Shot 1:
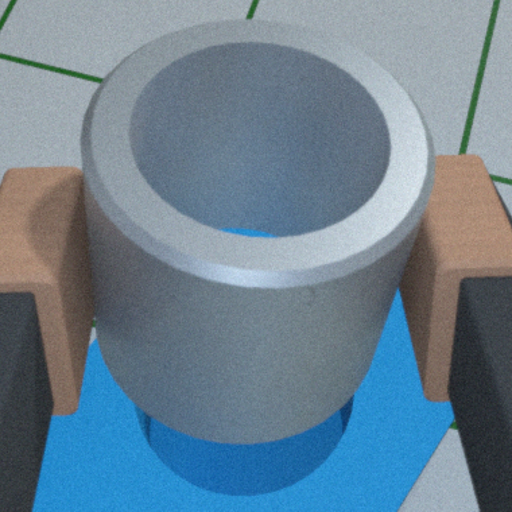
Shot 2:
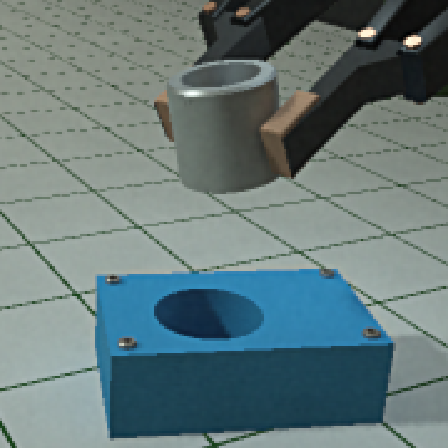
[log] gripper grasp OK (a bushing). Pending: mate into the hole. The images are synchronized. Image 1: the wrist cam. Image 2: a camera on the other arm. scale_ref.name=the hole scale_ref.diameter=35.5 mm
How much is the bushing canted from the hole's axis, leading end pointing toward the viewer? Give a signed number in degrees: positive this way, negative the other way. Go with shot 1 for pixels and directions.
9

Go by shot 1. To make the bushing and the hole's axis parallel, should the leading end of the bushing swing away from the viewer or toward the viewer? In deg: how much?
away, 9 deg
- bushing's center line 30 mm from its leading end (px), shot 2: [220, 77]
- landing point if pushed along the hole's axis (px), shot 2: [222, 306]
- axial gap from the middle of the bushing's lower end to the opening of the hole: 46.6 mm
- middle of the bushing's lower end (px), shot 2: [232, 171]
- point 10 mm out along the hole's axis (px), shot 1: [243, 362]
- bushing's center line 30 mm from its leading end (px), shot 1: [260, 138]
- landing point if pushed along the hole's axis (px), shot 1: [244, 424]

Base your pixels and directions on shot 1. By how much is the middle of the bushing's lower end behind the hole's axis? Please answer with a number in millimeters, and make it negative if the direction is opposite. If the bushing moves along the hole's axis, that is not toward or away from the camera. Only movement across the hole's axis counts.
-6.7

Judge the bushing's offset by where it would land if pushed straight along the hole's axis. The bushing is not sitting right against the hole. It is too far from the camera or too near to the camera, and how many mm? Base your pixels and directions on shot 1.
Too near to the camera, by 6.7 mm.
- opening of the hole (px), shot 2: [208, 312]
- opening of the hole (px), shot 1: [244, 383]
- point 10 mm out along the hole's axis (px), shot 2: [210, 284]
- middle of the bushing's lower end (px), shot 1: [238, 311]
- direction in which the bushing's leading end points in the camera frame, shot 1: [-0.09, 0.63, 0.77]
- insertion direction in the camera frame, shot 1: [-0.01, 0.49, 0.87]

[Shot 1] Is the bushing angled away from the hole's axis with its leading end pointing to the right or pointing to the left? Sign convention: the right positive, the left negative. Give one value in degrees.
-6

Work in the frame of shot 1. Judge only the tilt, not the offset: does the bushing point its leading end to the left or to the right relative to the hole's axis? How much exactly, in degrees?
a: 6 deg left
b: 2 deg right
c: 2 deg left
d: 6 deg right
a
